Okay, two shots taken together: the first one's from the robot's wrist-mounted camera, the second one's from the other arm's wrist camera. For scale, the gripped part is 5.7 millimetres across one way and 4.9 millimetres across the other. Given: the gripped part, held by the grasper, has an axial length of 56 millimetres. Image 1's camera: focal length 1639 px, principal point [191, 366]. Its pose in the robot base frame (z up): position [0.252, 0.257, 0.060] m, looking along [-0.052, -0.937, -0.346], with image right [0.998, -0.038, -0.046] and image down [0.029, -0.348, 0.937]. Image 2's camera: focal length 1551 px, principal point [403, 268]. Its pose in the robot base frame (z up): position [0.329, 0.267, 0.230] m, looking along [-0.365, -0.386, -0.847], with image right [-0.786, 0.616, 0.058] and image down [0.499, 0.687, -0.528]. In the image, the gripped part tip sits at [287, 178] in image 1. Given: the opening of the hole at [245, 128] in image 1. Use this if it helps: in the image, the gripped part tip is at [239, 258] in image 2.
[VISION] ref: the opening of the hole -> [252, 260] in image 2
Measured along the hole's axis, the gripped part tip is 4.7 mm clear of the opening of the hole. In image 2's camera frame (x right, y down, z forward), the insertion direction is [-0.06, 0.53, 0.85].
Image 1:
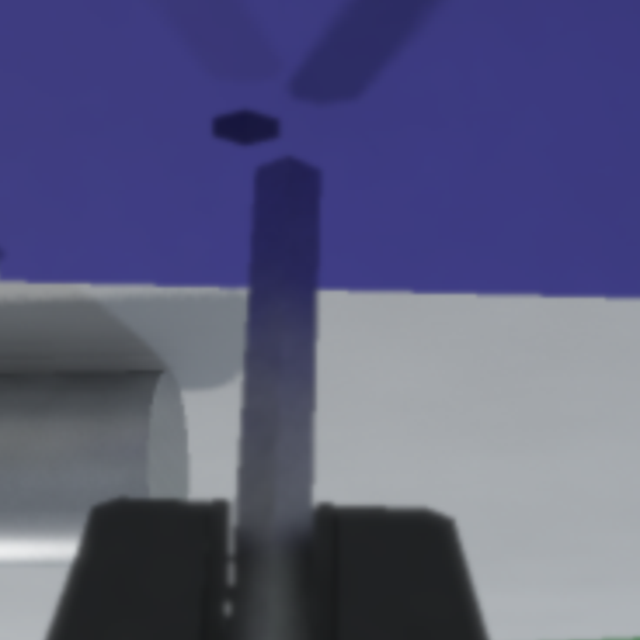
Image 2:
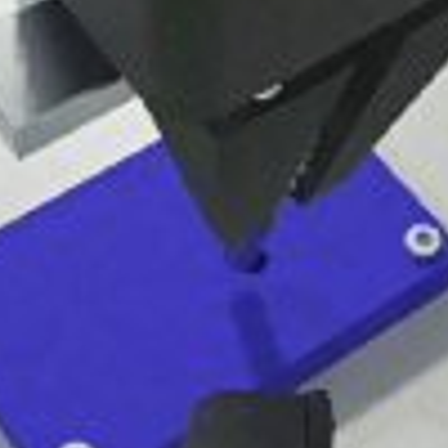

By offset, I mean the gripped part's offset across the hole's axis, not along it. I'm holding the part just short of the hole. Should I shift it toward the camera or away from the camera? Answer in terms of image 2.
I should shift it away from the camera.
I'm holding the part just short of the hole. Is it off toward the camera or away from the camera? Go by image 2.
It's off toward the camera.
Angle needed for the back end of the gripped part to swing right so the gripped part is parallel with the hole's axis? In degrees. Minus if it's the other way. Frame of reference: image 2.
-10
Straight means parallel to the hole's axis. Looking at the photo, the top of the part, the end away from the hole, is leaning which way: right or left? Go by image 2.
right
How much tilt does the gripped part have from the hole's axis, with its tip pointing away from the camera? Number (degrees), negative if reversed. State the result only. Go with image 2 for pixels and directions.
15
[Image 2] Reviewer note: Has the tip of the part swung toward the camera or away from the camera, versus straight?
The tip has swung 15° away from the camera.
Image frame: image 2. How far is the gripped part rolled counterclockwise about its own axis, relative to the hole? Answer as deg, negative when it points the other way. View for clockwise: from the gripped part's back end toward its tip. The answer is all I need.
0
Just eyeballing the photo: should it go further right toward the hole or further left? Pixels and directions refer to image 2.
It should go further right.
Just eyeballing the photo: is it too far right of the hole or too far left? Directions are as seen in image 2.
It's too far left.
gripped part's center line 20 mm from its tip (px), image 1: [279, 388]
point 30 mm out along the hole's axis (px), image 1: [231, 502]
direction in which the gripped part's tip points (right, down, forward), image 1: [0.07, -0.79, 0.61]
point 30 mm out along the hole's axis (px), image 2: [248, 159]
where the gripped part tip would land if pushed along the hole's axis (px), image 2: [239, 273]
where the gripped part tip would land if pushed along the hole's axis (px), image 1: [289, 123]
